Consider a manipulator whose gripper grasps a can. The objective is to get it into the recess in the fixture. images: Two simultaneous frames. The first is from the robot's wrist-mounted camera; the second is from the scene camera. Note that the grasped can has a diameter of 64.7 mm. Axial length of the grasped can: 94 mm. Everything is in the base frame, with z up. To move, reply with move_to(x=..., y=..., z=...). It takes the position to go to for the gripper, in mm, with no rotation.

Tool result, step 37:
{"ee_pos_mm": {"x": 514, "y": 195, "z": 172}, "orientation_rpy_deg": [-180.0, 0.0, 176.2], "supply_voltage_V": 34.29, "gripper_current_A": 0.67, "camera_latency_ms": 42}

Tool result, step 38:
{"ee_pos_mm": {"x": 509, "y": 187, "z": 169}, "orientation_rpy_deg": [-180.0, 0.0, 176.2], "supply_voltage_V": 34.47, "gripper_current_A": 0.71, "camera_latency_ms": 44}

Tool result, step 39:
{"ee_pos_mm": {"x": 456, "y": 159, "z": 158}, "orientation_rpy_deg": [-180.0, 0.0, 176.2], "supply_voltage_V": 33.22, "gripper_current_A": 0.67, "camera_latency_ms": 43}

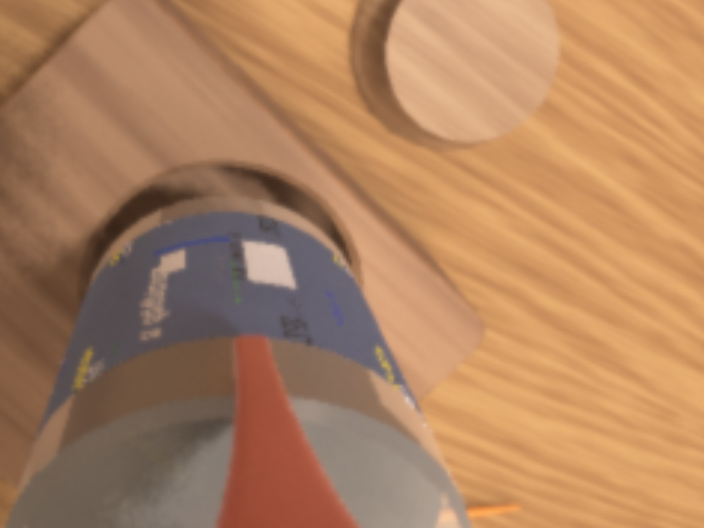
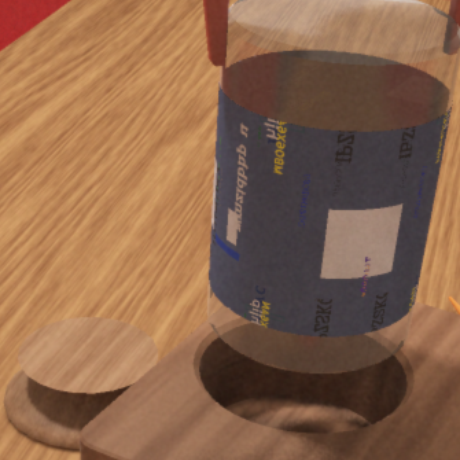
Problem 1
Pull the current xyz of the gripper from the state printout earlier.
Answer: {"x": 456, "y": 159, "z": 158}
